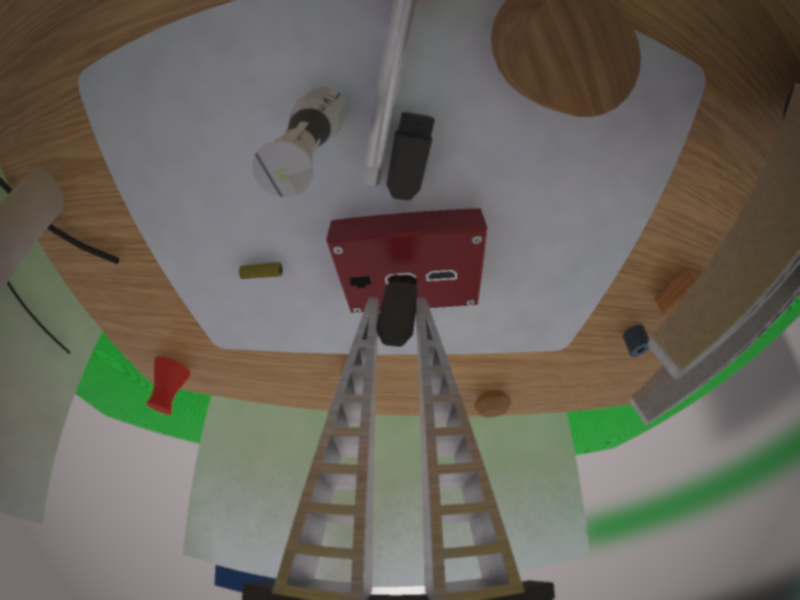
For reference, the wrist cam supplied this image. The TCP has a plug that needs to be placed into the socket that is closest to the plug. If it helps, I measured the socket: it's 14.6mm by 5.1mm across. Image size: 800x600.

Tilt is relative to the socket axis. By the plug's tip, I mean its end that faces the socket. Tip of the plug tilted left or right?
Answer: Right
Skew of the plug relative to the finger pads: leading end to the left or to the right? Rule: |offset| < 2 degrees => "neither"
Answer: right
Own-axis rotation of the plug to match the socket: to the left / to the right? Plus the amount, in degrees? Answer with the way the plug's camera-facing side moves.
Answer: left, 6 degrees
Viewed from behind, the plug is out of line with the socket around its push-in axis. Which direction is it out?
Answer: Clockwise
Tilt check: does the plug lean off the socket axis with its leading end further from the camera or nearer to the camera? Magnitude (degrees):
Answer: further, 6 degrees
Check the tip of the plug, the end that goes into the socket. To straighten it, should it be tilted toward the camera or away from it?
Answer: Toward the camera
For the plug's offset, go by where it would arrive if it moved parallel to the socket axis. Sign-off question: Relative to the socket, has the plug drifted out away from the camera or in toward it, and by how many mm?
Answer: In toward the camera, 7.1 mm
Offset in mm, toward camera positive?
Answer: 7.1 mm
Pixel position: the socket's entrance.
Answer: (400, 278)
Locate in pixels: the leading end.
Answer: (403, 278)
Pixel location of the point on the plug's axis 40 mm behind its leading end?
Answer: (393, 338)
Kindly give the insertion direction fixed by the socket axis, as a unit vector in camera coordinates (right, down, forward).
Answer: [0.00, -0.77, 0.64]
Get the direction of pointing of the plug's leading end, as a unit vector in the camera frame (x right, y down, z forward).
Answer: [0.12, -0.69, 0.72]
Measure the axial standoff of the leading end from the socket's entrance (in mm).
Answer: 6.9 mm
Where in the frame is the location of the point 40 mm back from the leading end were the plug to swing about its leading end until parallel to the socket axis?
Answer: (404, 345)
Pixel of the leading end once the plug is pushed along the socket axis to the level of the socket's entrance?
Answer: (403, 268)
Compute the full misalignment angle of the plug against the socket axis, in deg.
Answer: 9 degrees
